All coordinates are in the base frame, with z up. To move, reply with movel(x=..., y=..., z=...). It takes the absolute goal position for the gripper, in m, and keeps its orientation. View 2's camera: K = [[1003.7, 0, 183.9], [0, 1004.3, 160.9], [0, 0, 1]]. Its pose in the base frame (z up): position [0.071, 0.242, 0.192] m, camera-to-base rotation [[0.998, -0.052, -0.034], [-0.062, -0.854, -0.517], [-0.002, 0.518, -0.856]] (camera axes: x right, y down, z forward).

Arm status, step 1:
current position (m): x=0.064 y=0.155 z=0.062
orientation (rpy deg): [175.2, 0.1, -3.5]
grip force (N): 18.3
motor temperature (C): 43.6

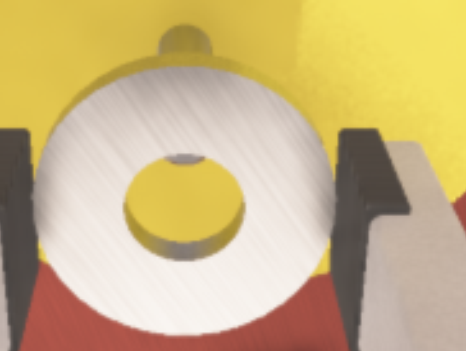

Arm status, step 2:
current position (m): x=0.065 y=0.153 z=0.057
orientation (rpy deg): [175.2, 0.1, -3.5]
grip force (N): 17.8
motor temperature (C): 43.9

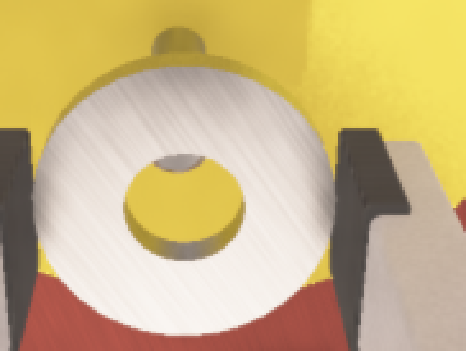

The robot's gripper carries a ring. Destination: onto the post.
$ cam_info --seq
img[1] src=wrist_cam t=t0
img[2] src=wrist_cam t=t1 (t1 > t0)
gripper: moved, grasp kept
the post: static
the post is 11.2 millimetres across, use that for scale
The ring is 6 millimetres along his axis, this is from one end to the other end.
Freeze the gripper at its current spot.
movel(x=0.065, y=0.153, z=0.057)
